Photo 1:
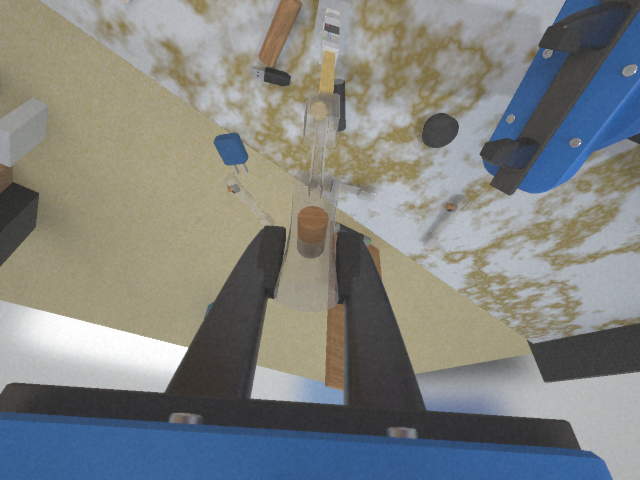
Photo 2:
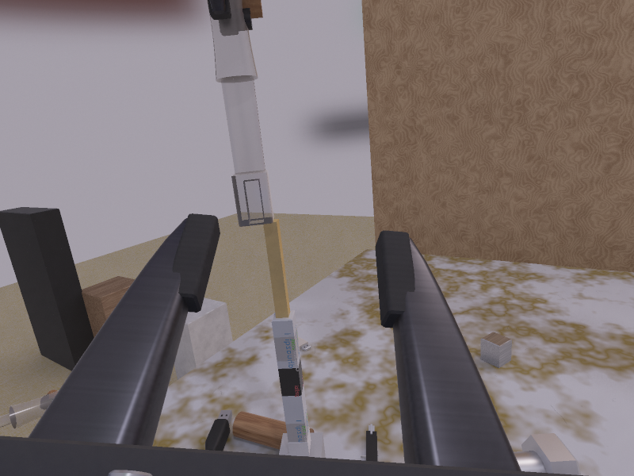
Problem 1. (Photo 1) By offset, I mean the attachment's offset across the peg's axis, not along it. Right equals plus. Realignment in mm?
1.1 mm
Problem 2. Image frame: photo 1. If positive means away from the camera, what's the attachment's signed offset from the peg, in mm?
+6.5 mm
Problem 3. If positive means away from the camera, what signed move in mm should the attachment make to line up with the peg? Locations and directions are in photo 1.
-6.5 mm
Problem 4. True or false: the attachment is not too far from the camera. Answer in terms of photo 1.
False
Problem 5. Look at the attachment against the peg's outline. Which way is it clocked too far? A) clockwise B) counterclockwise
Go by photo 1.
B
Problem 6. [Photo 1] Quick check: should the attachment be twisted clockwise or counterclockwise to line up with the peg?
clockwise
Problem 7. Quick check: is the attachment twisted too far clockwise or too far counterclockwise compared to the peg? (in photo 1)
counterclockwise
